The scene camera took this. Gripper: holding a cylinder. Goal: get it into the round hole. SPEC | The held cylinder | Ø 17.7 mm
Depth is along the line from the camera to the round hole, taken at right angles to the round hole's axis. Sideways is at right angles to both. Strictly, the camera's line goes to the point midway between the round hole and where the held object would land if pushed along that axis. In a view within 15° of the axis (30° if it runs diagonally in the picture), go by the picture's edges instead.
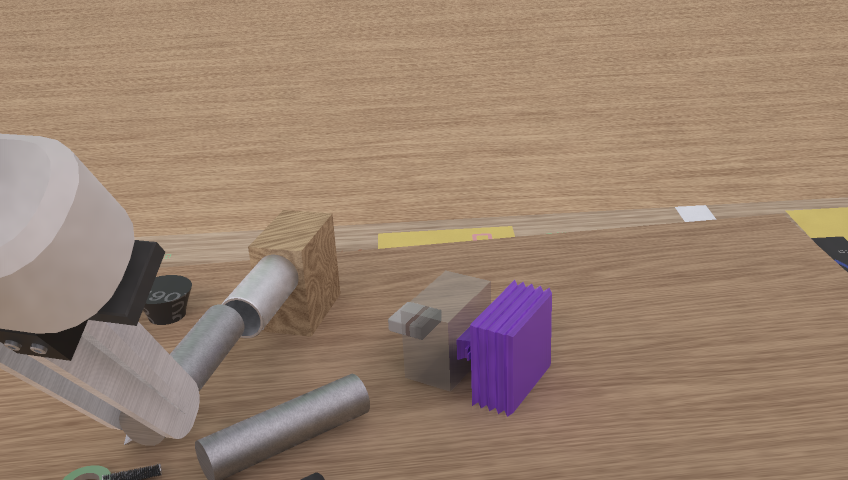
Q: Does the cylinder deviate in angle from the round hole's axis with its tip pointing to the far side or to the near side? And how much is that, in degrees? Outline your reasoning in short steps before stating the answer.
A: If it were straight, the cylinder would be seen about 42° from end-on
It's seen about 41° from end-on
Its tail end leans 42 - 41 = 1° to the near side, so its tip points to the far side
Answer: 1 degree to the far side
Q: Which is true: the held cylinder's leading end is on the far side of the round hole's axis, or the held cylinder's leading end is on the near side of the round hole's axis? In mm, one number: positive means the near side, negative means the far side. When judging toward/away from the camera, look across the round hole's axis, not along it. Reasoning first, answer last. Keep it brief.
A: Tip at (224,322), round hole at (241,318)
Gap along the axis ≈ 14.2 mm
Pushed straight in, it lands at (239,305)
Its miss has a component of 8.5 px to the near side
Scale that way ≈ 1.77 px/mm
Offset = 8.5 / 1.77 = 4.8 mm
Answer: 4.8
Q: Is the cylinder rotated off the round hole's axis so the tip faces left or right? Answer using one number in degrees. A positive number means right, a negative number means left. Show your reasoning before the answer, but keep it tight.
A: Tip at (224,322)
50 mm back along its center line: (168,392)
If it were straight, that would be at (164,392)
The difference has a component of 2.9 px right
At about 2.71 px/mm, that's 2.9 / 2.71 = 1.1 mm
Its tail end leans asin(1.1 / 50) = 1° that way, so its tip points left
Answer: -1
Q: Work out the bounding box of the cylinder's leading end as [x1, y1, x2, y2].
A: [205, 304, 244, 340]
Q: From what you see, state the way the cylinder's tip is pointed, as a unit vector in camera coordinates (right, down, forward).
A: [0.23, -0.44, 0.87]
